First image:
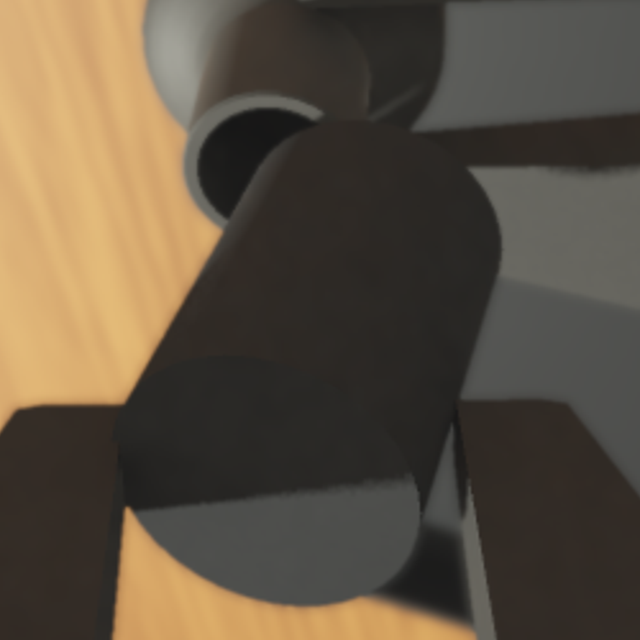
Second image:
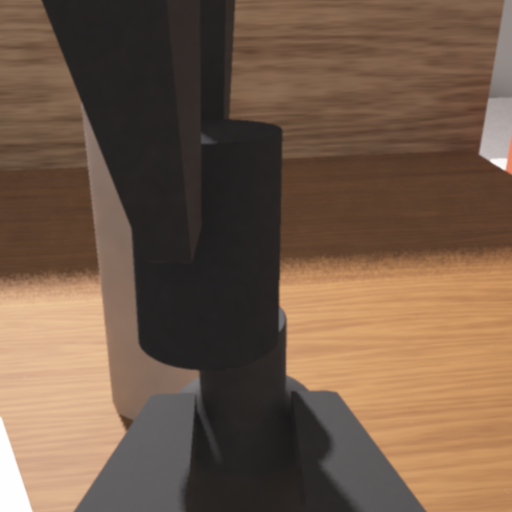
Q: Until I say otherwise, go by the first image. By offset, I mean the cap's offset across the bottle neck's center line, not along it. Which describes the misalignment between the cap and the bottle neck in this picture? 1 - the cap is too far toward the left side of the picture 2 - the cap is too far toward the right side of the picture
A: 2
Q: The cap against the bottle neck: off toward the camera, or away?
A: away
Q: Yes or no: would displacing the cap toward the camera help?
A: Yes
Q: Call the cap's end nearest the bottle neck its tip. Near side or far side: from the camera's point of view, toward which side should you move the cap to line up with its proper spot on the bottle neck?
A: Near side
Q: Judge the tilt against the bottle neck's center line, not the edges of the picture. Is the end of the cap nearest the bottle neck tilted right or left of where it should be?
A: right
